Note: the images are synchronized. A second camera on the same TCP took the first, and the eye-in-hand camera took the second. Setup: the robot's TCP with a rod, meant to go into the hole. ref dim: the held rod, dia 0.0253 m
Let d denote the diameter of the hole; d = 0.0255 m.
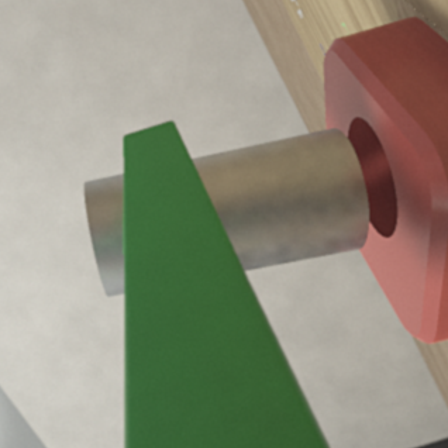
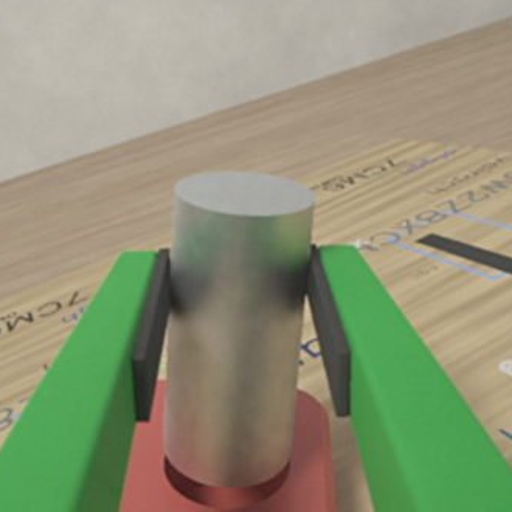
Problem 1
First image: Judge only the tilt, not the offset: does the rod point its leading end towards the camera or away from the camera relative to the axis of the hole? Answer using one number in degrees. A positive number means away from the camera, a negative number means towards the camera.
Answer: 2

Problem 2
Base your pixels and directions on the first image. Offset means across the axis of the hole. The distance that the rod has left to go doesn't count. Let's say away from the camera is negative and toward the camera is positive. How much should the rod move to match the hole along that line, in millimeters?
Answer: -1.3 mm

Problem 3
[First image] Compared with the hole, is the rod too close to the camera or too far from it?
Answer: Too close

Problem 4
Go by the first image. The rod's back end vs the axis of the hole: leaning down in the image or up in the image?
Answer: Up
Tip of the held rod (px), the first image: (344, 188)
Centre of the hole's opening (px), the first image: (370, 177)
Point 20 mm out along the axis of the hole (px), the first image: (272, 202)
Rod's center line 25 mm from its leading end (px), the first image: (221, 213)
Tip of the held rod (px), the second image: (227, 440)
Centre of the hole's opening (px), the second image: (226, 460)
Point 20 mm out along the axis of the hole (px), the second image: (227, 372)
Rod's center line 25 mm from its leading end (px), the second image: (235, 326)
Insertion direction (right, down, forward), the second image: [-0.01, 0.97, 0.23]
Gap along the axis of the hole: 5.8 mm
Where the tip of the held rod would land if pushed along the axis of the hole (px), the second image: (227, 466)
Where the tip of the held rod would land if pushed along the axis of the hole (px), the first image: (373, 181)

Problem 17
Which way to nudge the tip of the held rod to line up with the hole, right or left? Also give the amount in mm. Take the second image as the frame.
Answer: 0.0 mm
